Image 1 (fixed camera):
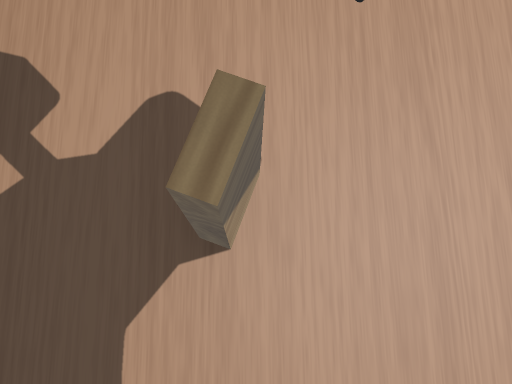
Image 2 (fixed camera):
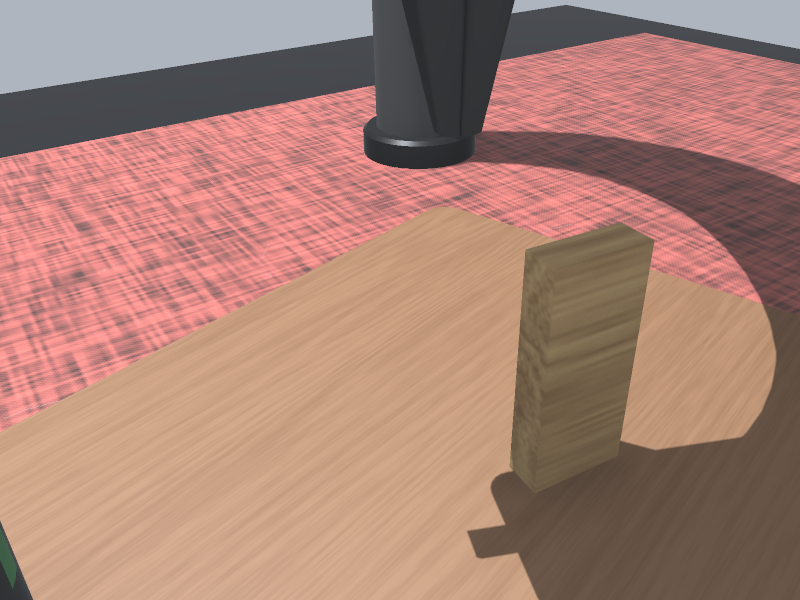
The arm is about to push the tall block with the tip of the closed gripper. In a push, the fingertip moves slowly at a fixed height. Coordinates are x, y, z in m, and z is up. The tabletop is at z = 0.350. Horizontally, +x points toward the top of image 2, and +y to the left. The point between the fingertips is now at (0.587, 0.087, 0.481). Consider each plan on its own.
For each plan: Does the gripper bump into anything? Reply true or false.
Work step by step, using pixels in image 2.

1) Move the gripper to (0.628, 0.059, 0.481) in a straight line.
Path of the gripper's tip: (457, 134) to (529, 94)
Height above the table: 0.131 m to 0.131 m
Nothing is in the way.
Answer: false

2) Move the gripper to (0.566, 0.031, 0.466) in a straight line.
Path of the gripper's tip: (457, 134) to (653, 204)
Height above the table: 0.131 m to 0.116 m
Nothing is in the way.
Answer: false

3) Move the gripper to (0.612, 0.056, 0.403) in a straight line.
Path of the gripper's tip: (457, 134) to (529, 307)
Height above the table: 0.131 m to 0.053 m
Nothing is in the way.
Answer: false
